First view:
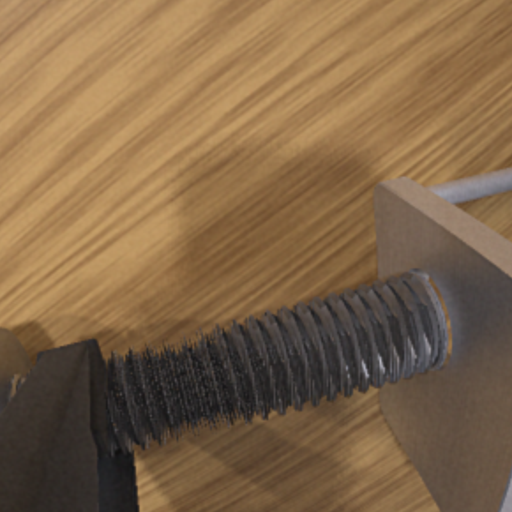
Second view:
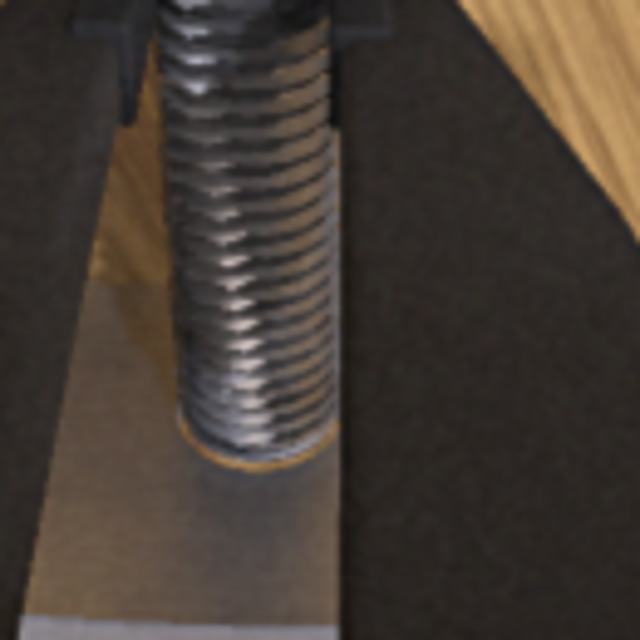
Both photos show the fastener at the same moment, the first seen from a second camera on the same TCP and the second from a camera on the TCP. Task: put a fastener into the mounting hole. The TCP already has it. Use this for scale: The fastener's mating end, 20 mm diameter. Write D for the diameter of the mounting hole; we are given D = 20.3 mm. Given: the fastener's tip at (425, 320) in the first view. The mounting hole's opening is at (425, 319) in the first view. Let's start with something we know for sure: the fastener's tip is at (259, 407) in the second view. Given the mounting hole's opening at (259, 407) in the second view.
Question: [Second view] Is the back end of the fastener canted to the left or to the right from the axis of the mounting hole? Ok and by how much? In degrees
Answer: 0°
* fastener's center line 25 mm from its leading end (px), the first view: (307, 354)
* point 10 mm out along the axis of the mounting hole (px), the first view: (380, 333)
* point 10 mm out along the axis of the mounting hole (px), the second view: (257, 352)
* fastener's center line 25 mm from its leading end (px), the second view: (254, 260)
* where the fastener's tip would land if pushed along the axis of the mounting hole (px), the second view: (259, 408)
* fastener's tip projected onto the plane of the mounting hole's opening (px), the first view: (425, 320)
